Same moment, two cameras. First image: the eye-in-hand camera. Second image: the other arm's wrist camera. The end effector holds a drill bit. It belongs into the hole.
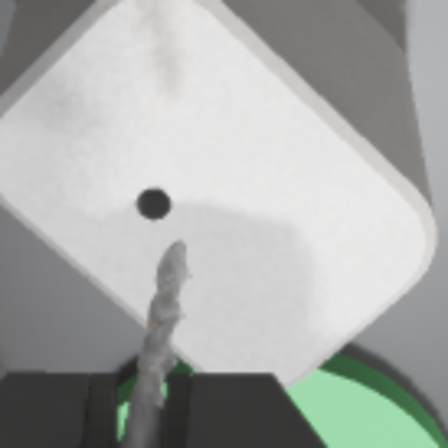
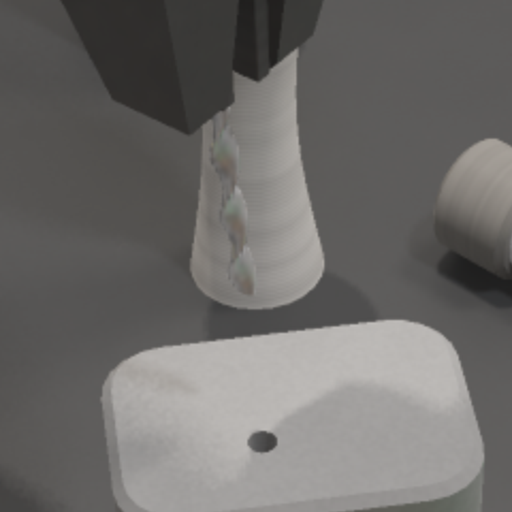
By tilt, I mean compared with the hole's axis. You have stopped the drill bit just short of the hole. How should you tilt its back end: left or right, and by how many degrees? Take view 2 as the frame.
Right, 4°

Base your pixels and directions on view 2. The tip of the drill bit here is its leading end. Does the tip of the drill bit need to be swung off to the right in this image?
No.

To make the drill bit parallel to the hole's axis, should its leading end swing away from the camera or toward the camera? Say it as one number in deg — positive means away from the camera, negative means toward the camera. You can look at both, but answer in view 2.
0

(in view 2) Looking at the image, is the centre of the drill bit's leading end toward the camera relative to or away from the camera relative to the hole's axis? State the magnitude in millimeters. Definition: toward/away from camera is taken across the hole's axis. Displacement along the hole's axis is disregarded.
Away, 5 mm

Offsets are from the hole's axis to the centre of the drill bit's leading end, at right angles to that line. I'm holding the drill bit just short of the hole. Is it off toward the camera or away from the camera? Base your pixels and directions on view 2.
It's off away from the camera.
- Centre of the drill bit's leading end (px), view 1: [178, 255]
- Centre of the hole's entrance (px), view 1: [153, 204]
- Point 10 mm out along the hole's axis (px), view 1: [148, 253]
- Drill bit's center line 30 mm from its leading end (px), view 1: [144, 432]
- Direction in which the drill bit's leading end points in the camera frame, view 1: [0.04, -0.49, 0.87]
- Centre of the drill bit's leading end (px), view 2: [244, 288]
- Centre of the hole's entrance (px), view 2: [262, 441]
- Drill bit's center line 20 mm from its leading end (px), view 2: [220, 130]
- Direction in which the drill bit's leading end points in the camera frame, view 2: [0.08, 0.63, 0.77]
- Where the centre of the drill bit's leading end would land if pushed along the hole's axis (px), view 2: [252, 412]
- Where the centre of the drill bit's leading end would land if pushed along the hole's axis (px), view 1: [185, 167]
